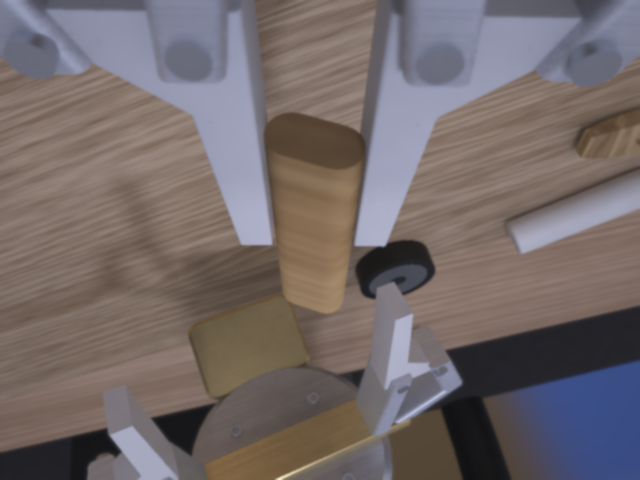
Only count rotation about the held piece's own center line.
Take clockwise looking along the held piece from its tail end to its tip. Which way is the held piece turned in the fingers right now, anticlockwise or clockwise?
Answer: clockwise

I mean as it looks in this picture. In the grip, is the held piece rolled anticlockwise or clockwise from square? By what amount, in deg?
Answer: 19° clockwise

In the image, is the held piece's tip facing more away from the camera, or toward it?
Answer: away

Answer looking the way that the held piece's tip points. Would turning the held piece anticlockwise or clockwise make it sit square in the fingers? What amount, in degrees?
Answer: 19° anticlockwise
